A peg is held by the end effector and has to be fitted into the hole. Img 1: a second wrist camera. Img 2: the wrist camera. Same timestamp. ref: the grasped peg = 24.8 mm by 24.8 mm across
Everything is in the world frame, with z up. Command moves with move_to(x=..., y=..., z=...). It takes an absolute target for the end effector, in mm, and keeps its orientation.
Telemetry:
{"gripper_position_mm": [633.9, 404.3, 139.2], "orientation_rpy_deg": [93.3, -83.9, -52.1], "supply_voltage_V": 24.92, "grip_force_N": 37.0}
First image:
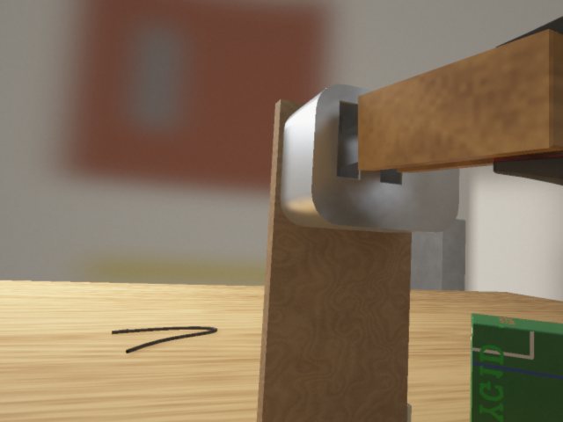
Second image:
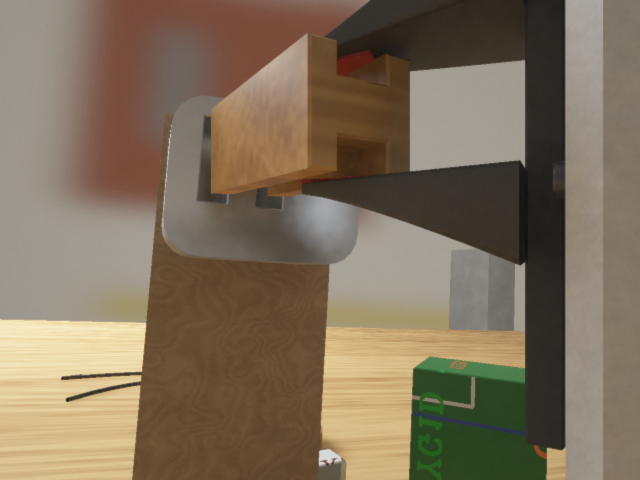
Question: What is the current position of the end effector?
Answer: [633.9, 404.3, 139.2]
